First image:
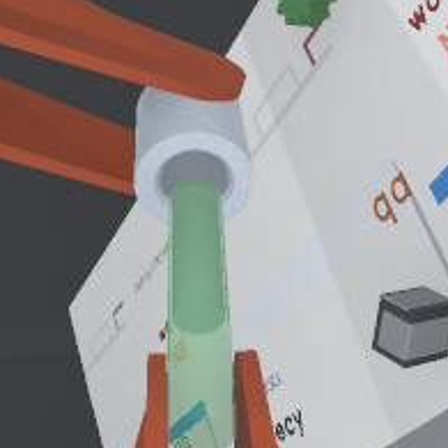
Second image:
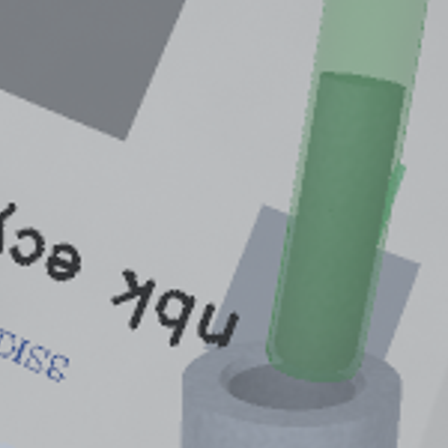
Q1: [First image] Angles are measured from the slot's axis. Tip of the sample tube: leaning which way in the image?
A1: Right
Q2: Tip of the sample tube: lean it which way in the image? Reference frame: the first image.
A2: Left
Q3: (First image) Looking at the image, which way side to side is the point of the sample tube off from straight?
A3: Right
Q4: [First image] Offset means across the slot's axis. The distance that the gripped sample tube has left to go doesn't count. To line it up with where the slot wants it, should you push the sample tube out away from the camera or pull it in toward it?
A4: Pull in
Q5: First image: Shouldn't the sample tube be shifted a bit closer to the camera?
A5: Yes
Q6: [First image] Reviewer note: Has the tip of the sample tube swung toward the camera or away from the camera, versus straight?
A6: The tip has swung 7° toward the camera.
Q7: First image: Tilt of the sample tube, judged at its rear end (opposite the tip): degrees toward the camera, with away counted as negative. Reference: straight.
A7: -7°
